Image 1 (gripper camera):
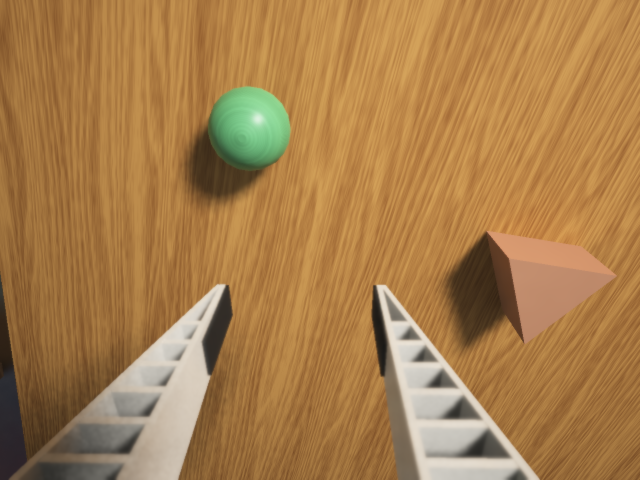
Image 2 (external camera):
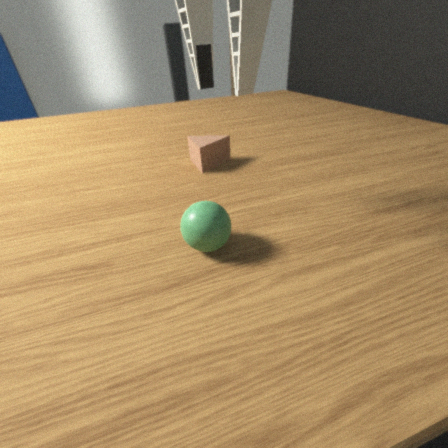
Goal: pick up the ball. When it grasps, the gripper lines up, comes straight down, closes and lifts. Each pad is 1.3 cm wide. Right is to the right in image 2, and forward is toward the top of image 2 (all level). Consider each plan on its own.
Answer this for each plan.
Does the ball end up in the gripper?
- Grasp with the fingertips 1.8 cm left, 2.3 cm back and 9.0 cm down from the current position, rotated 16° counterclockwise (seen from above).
No
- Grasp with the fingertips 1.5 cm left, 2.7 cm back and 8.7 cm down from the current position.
No
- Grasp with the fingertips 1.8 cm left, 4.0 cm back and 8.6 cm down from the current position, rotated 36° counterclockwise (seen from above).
Yes
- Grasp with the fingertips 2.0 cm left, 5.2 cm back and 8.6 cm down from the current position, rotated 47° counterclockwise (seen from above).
Yes
